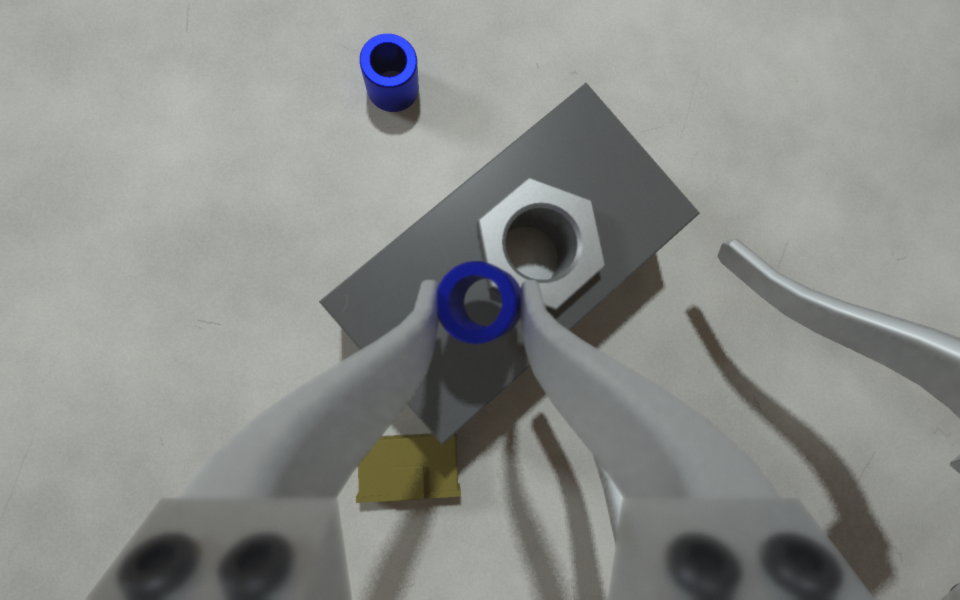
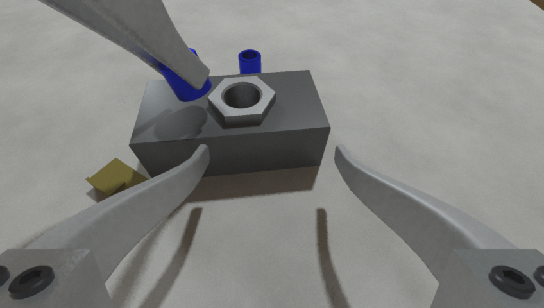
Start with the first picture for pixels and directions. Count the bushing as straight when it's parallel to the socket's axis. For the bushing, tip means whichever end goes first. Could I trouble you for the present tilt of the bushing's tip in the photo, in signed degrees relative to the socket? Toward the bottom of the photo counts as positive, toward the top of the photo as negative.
-5°
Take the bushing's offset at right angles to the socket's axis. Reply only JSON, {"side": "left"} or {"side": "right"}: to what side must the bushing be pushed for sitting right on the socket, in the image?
{"side": "right"}
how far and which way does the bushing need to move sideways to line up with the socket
16.6 mm right
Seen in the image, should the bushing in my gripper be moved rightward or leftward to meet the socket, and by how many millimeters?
Rightward, 16.6 mm
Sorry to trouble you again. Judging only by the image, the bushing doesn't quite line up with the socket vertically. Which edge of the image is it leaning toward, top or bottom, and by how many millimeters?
Bottom, 18.0 mm
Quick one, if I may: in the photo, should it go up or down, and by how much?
Up, 18.0 mm
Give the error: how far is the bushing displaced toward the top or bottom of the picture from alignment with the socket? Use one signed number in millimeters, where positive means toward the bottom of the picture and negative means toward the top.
+18.0 mm
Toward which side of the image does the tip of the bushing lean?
Right
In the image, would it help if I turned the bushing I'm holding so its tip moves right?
No
